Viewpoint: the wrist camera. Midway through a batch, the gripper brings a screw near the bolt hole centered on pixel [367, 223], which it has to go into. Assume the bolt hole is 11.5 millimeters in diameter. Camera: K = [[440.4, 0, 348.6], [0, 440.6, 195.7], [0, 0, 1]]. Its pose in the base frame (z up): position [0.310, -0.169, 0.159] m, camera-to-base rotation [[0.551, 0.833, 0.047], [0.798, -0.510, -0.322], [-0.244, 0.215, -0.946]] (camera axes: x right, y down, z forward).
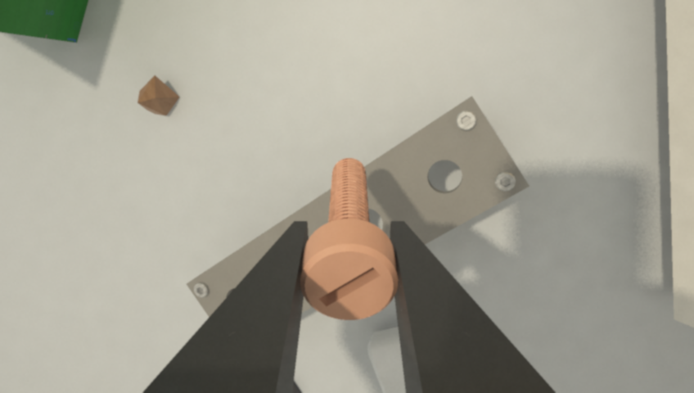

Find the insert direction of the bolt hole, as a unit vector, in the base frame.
[0.00, 0.00, -1.00]
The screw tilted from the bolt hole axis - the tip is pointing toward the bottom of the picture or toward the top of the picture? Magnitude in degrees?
up, 16°
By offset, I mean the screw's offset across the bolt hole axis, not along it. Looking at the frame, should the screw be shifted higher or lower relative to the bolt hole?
Lower
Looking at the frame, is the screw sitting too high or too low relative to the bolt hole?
Too high
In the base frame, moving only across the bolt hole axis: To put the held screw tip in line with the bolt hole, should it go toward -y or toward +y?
-y
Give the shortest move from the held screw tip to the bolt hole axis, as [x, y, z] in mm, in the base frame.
[18.9, -12.7, 0.0]
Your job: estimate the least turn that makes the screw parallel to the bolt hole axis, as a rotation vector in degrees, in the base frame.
[2, -21, 0]
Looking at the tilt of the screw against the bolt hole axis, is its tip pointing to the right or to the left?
left
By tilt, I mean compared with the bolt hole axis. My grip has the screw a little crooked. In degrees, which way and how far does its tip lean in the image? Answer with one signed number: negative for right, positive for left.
14°
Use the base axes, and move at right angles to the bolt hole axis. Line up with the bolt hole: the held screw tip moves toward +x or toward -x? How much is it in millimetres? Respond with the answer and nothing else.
+x, 19 mm
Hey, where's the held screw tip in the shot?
[349, 172]
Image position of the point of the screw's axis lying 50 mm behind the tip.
[349, 284]
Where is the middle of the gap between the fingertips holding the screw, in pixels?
[349, 235]
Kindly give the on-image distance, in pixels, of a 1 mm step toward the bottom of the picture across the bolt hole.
2.7
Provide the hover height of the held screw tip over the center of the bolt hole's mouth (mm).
25 mm
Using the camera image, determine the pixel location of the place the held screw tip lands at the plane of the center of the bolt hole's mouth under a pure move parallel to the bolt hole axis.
[366, 160]
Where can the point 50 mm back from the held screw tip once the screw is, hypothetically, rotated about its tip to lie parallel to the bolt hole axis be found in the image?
[283, 216]
